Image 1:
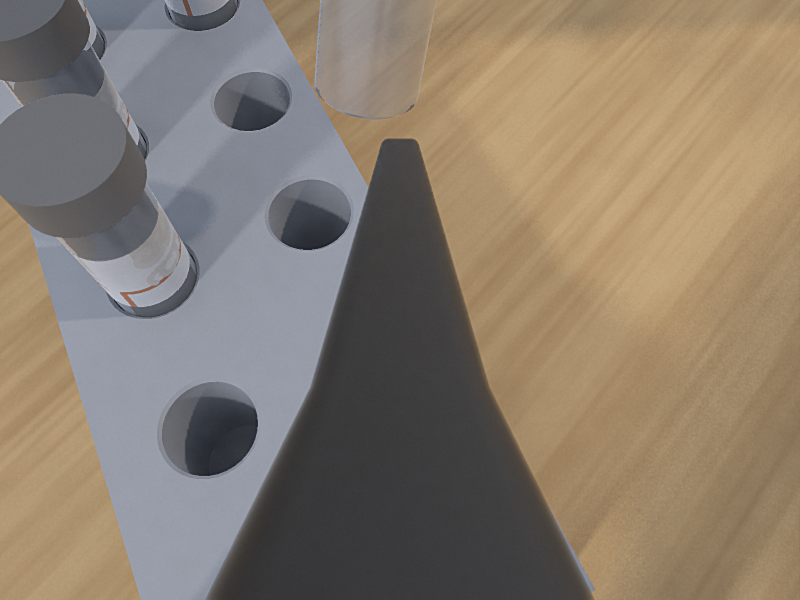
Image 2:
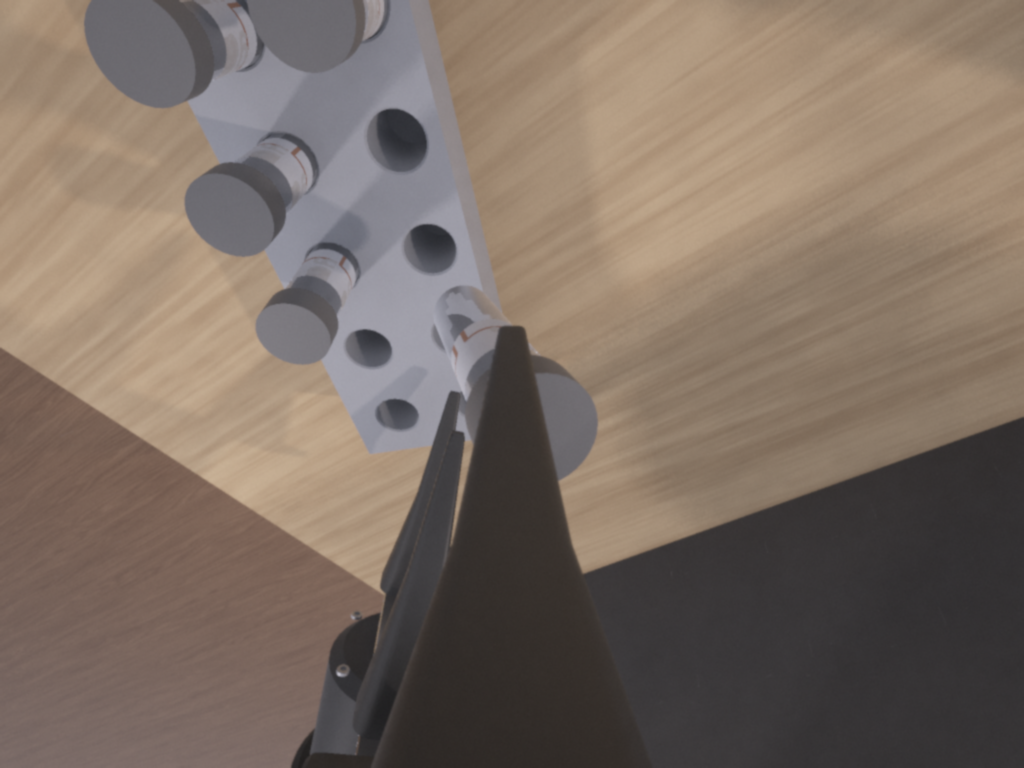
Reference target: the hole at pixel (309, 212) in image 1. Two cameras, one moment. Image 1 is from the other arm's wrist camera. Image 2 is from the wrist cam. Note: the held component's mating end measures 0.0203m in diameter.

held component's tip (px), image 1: [365, 93]
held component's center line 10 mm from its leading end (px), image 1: [372, 45]
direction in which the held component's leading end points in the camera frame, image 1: [-0.16, 0.69, 0.71]
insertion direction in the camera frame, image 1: [0.01, 0.42, 0.91]
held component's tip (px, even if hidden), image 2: [463, 314]
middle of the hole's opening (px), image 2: [430, 250]
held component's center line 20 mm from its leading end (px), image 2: [473, 330]
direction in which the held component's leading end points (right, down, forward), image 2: [-0.24, -0.37, 0.90]
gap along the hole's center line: 42 mm
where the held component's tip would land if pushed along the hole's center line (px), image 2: [470, 259]
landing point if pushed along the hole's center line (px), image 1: [374, 210]
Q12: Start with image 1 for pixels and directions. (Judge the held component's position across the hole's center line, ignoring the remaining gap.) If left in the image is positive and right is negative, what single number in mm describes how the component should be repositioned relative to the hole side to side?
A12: +16 mm
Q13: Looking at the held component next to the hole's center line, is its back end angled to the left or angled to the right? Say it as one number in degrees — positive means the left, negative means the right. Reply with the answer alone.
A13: -12
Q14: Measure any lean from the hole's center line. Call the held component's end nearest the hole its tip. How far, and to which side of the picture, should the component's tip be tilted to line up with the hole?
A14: 12° to the right
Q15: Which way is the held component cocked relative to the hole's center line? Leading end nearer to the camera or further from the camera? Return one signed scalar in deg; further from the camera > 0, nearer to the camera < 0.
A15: -17
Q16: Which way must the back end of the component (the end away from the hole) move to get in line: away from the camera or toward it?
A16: Toward it
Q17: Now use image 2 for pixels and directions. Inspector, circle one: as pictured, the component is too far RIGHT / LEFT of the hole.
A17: Right
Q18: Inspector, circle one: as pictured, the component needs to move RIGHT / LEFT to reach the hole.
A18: Left
